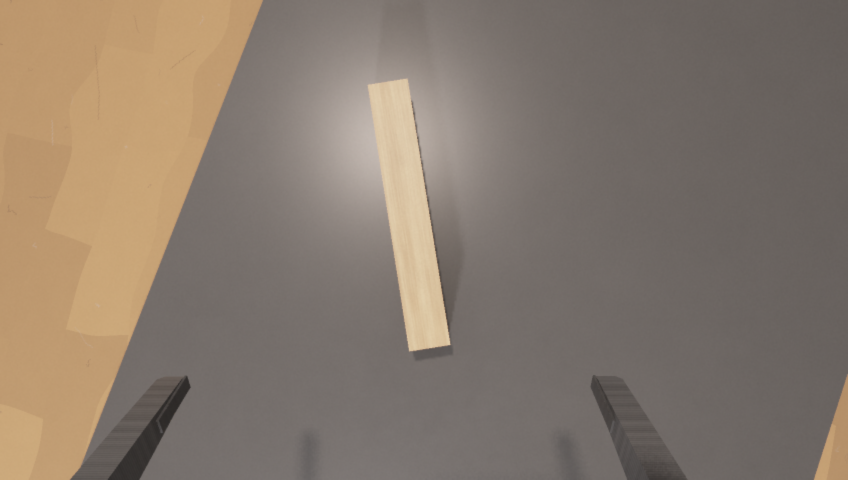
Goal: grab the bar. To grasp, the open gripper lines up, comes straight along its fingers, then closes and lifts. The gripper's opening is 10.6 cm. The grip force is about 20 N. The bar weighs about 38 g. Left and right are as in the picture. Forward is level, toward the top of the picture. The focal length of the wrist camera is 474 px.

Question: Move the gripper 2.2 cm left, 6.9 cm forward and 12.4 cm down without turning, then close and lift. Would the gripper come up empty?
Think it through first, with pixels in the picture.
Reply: Open fingertips: [268, 192] and [467, 191]
Their height above the table: 0.8 cm
Way in: clear.
The fingers overlap it by 1.8 cm from their tips.
Width at the pads: 2.2 cm
Once gripped, the pads press on it about 10° from head-on.
Weight: about 38 g
Center of mass: [409, 215]
The pads can hold that.
Answer: No

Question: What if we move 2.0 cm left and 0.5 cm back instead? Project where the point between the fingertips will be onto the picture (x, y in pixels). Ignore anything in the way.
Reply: [313, 399]

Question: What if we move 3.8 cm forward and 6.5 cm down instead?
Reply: [402, 245]
